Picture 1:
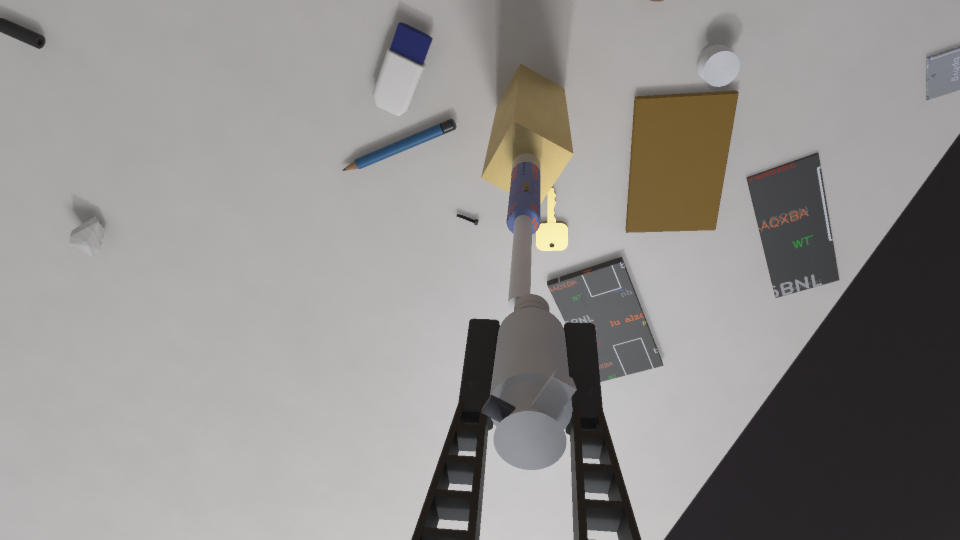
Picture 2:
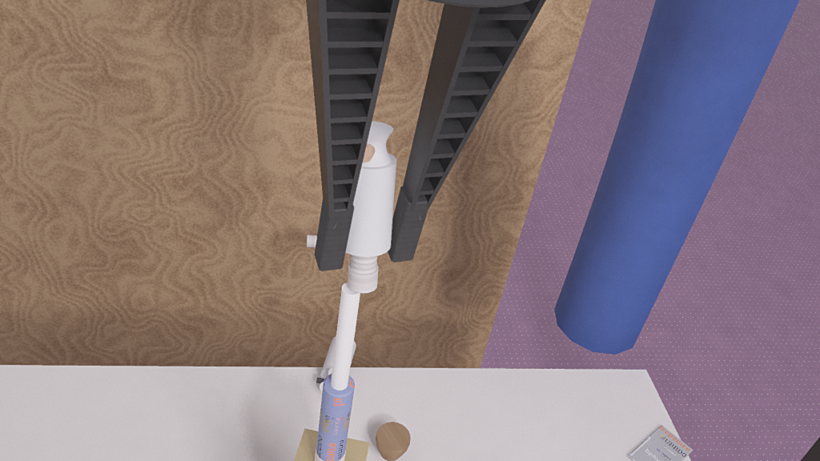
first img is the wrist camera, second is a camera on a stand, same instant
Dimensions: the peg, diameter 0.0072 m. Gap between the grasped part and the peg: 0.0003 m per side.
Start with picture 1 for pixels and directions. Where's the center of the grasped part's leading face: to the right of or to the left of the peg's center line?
right
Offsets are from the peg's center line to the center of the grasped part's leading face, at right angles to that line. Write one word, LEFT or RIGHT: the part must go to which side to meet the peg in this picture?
LEFT
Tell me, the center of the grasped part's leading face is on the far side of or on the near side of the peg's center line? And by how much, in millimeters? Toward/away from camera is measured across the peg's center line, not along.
0.6 mm to the far side
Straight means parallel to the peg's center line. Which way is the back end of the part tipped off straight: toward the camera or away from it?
The back end is tipped toward the camera.
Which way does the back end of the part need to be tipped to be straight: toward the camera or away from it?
The back end needs to be tipped away from the camera.
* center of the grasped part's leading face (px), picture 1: (531, 309)
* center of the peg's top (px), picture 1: (518, 305)
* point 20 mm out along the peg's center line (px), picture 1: (516, 347)
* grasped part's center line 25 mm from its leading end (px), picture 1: (531, 349)
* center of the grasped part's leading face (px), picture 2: (362, 285)
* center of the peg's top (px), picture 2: (351, 288)
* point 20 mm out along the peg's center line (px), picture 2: (356, 247)
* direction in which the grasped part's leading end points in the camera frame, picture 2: [-0.08, 0.89, 0.45]
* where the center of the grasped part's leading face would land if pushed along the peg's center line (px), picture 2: (362, 288)
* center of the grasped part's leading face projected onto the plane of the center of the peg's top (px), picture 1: (531, 307)
